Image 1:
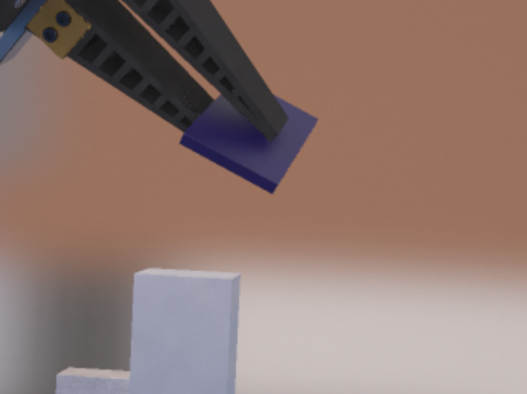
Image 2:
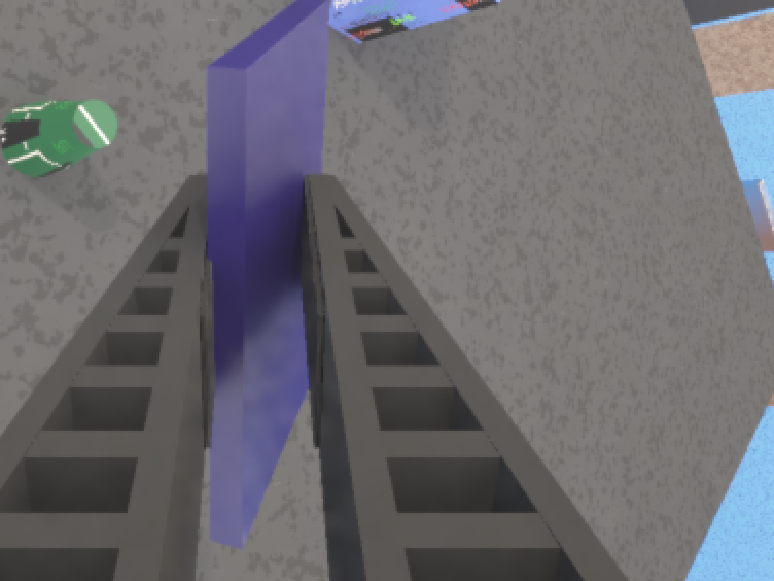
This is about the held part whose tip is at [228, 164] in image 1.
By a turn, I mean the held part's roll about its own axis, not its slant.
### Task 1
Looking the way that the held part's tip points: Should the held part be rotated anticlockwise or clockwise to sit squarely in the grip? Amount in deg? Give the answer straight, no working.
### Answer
anticlockwise, 18°
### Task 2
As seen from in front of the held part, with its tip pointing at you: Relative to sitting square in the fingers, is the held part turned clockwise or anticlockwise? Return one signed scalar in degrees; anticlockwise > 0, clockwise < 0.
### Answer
18
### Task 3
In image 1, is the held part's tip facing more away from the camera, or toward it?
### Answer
toward
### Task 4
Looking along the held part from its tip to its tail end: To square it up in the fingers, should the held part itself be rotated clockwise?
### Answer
yes
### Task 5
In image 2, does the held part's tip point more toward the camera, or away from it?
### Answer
away
